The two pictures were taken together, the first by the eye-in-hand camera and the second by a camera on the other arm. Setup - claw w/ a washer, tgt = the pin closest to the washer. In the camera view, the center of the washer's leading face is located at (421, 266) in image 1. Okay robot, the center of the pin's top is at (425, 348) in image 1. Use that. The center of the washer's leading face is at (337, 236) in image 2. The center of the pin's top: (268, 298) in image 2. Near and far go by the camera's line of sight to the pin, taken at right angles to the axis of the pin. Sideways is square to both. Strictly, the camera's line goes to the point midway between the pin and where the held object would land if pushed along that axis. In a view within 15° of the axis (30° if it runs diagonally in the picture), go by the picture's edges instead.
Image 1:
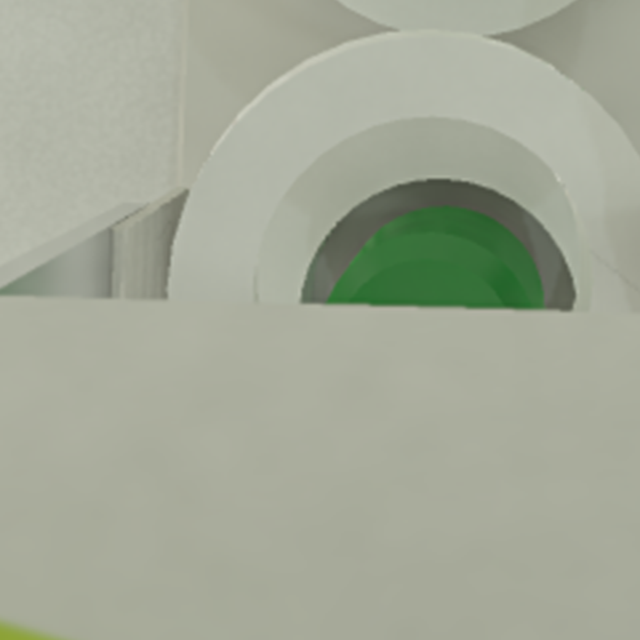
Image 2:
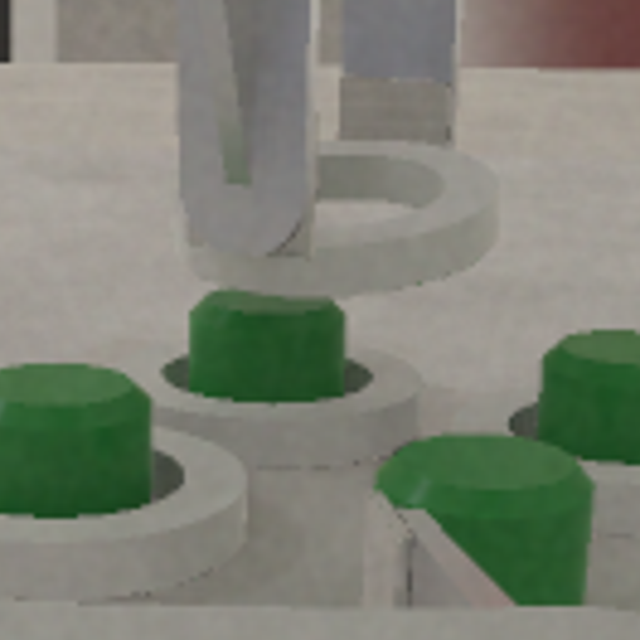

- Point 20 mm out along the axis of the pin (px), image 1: (392, 422)
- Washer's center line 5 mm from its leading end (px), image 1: (425, 281)
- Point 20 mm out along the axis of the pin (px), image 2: (272, 145)
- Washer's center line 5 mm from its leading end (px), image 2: (335, 199)
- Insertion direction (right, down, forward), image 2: [-0.01, 0.99, 0.14]
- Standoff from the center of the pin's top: 9.3 mm
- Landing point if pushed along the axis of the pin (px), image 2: (335, 308)
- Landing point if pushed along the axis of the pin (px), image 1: (435, 242)
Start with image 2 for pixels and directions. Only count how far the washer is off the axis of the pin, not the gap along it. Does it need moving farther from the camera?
Yes.
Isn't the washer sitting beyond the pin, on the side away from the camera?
No
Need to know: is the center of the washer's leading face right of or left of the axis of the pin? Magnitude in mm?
8.5 mm right
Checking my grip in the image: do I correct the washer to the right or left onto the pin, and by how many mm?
Left, 8.5 mm
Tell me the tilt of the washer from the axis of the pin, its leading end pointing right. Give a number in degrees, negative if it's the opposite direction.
+5
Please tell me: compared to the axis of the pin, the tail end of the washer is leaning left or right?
Left
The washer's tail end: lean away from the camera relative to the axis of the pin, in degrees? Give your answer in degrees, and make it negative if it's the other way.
-10
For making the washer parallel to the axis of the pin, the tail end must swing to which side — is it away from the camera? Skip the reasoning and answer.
Yes
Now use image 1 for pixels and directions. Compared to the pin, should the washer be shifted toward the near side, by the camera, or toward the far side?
Toward the far side, 9.1 mm.
